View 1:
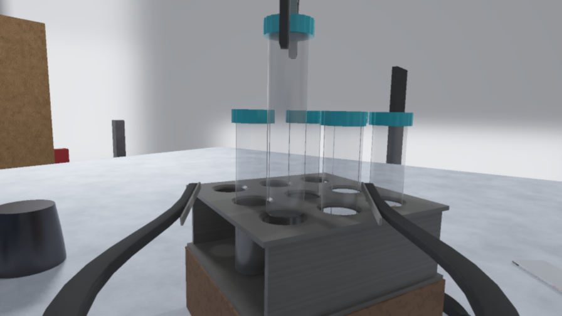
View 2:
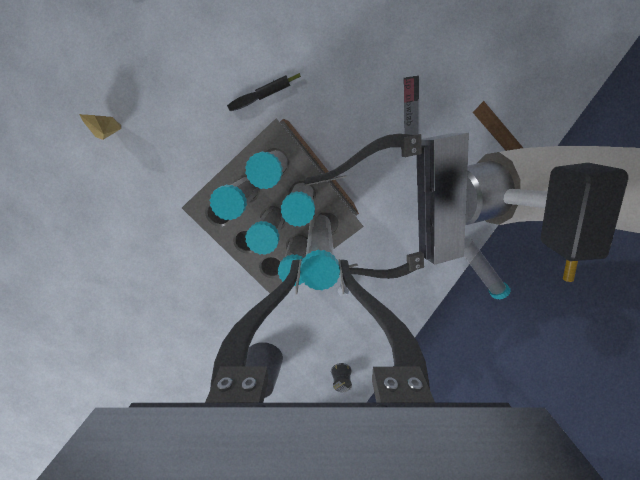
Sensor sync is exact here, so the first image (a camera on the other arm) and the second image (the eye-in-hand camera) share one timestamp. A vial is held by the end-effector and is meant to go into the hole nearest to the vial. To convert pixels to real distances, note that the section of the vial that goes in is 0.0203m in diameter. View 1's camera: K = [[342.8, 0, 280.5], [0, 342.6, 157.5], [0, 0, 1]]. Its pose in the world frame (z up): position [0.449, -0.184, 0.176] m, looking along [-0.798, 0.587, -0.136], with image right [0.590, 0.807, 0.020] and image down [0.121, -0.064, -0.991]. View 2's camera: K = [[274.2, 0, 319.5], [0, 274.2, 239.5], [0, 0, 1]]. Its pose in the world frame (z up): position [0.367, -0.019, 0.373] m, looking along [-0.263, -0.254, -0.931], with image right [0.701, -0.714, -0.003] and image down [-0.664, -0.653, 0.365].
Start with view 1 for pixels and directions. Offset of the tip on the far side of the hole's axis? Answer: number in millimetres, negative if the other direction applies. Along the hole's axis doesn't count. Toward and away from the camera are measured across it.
7.0
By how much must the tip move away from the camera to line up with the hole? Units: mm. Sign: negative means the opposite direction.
-7.0
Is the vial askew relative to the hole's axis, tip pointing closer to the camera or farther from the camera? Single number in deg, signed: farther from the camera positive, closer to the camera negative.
0
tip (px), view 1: (284, 212)
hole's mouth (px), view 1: (283, 217)
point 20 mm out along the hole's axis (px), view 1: (284, 178)
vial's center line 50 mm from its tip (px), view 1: (286, 118)
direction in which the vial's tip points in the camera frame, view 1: [-0.02, 0.99, 0.14]
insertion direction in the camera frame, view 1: [-0.02, 0.99, 0.14]
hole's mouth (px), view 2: (327, 224)
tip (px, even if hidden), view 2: (320, 224)
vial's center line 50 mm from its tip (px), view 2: (320, 243)
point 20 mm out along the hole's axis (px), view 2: (327, 230)
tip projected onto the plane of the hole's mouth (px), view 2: (320, 224)
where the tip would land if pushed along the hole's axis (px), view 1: (284, 213)
